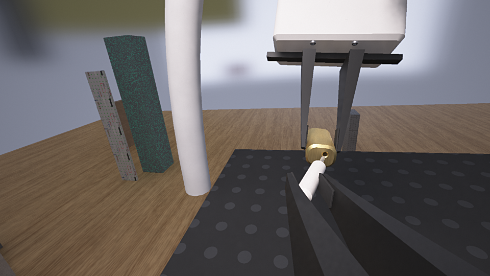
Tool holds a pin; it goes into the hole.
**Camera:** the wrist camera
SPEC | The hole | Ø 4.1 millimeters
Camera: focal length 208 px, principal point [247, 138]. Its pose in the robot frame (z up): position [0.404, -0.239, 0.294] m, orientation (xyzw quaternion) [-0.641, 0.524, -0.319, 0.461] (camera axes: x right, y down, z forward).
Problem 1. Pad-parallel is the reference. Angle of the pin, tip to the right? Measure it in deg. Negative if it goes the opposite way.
+31
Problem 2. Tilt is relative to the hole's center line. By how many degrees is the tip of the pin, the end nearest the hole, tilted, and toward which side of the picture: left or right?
15° to the right
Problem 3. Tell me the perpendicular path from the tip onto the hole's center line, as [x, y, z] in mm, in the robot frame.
[0.1, -0.5, 1.1]
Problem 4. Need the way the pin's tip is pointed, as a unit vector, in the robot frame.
[0.96, -0.27, -0.06]
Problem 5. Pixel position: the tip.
[324, 156]
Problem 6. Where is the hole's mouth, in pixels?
[325, 154]
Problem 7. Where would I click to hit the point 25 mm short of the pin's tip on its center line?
[317, 168]
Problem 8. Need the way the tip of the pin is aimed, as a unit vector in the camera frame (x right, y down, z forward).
[0.50, -0.30, 0.81]
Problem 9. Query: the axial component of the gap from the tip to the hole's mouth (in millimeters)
1
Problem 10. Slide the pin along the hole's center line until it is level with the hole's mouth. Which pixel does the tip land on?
[324, 155]
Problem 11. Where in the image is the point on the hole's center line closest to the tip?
[325, 154]
